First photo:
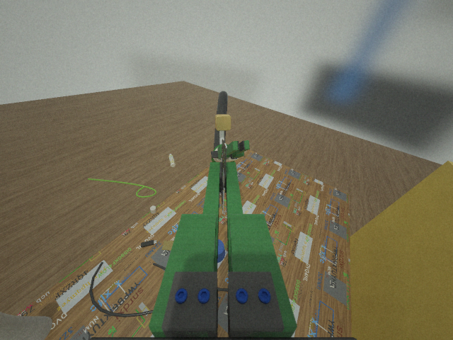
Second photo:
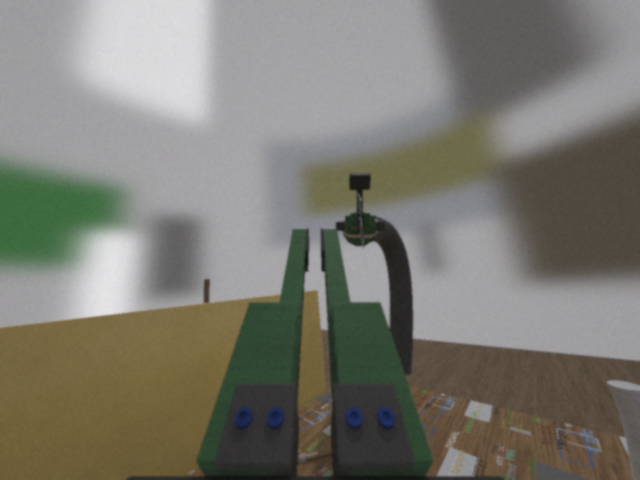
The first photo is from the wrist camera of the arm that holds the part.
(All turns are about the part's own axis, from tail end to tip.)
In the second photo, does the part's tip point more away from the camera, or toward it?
Toward

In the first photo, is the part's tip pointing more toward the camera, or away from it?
Away

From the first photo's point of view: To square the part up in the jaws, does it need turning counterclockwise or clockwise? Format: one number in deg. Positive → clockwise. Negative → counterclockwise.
-3

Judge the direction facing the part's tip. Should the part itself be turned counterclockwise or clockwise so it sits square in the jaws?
Clockwise
